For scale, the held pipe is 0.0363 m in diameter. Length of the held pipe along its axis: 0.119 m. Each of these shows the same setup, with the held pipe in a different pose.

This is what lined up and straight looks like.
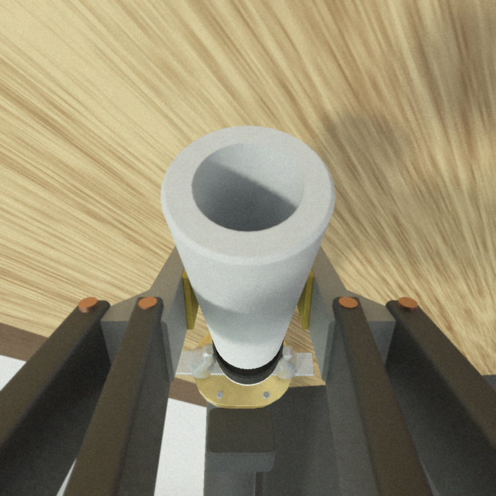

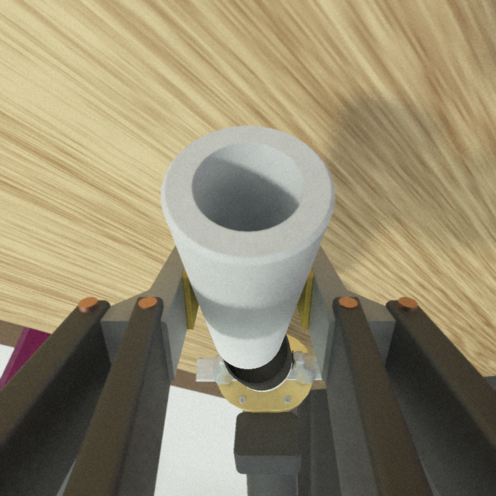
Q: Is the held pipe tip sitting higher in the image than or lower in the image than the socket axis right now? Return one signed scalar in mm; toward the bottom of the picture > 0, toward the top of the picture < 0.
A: -2.5
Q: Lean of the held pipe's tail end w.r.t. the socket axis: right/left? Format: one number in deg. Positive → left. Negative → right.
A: -9.1
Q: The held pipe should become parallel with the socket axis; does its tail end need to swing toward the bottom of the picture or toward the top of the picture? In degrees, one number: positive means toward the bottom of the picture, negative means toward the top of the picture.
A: 0.0
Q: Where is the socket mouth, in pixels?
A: (255, 349)
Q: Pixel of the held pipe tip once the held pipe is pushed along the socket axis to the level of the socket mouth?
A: (255, 345)
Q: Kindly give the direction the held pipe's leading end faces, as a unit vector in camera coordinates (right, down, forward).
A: [0.00, 0.48, 0.88]

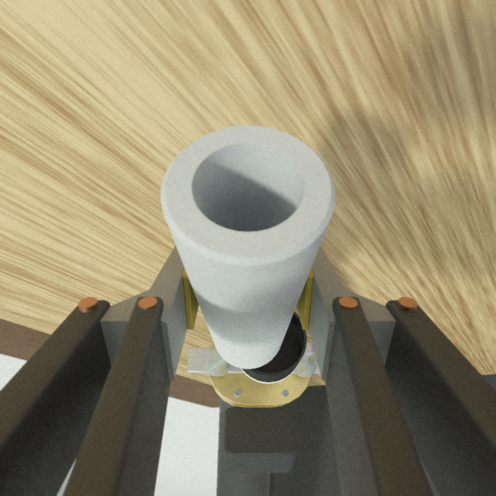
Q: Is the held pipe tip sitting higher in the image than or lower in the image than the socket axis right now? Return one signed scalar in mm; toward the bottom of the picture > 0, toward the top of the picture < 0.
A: 0.3
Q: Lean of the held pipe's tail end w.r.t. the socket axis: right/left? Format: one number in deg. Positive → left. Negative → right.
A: -0.9
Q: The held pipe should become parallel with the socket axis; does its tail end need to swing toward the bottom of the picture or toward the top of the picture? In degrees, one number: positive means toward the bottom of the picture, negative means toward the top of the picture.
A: -0.1
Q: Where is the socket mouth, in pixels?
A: (269, 336)
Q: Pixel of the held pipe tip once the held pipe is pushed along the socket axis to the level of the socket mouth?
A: (248, 337)
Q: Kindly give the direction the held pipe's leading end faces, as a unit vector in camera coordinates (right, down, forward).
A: [0.00, 0.48, 0.88]

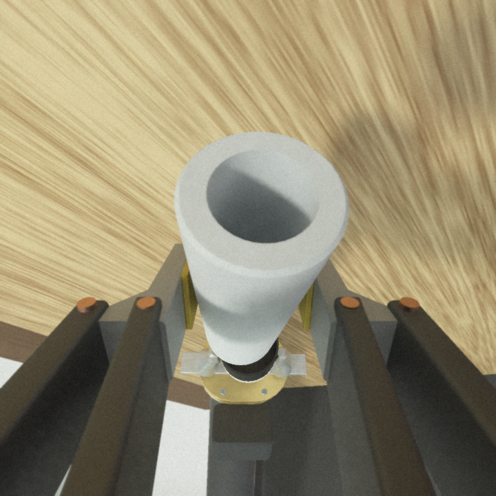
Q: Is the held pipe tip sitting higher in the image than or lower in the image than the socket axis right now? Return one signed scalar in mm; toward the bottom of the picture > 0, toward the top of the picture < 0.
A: 4.2
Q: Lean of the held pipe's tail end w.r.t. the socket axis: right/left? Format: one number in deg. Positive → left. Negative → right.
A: -3.3
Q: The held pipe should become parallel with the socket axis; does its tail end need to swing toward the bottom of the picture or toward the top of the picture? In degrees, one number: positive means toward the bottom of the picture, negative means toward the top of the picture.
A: -2.4
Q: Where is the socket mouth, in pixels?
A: (248, 343)
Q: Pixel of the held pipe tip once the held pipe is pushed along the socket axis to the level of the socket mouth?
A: (242, 350)
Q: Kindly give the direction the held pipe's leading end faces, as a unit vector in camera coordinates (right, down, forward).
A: [-0.06, 0.45, 0.89]
